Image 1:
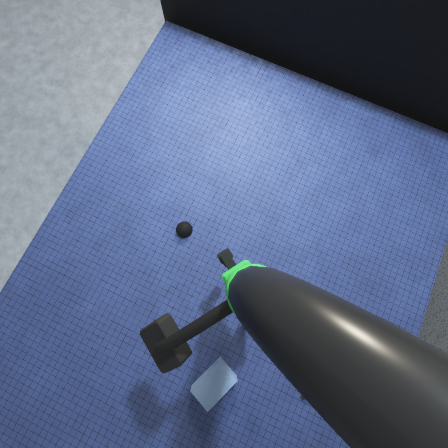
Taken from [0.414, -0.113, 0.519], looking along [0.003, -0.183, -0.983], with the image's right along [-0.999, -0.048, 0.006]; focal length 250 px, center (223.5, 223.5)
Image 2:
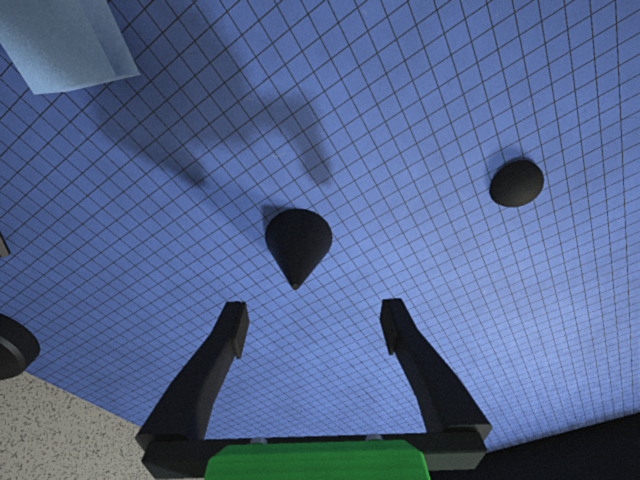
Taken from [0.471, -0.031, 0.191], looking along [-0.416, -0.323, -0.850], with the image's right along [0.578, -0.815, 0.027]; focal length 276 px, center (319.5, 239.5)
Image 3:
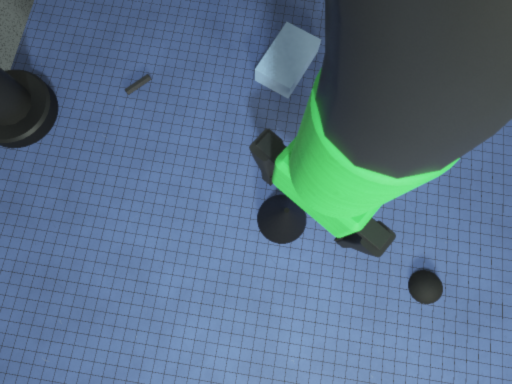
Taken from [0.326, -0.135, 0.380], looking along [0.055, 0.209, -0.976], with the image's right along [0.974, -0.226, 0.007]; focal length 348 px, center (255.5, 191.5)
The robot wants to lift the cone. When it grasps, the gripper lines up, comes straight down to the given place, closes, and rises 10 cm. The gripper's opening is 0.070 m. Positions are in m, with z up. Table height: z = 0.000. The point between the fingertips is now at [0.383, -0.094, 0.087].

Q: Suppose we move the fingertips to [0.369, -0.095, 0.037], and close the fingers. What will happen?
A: It's held firmly, and lifts cleanly.

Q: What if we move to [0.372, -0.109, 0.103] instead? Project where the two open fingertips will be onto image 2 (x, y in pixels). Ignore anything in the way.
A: [259, 359] and [395, 356]

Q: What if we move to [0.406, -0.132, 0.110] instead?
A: [336, 353] and [485, 350]

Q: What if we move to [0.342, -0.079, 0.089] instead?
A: [189, 346] and [313, 344]

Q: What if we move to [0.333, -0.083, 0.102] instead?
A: [182, 379] and [311, 376]

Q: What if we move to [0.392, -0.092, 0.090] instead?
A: [252, 304] and [391, 301]

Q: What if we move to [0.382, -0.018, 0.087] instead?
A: [92, 244] and [252, 241]

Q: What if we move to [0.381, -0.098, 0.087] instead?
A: [253, 316] and [383, 314]

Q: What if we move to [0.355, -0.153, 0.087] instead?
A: [311, 374] and [420, 371]
